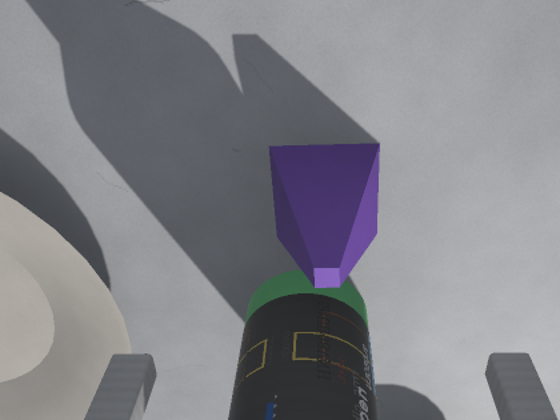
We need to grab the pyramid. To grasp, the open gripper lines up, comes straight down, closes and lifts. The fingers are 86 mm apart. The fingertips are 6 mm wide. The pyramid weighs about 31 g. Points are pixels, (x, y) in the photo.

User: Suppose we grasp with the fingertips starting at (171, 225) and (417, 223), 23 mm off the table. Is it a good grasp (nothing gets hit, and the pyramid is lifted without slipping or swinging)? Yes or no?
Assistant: Yes
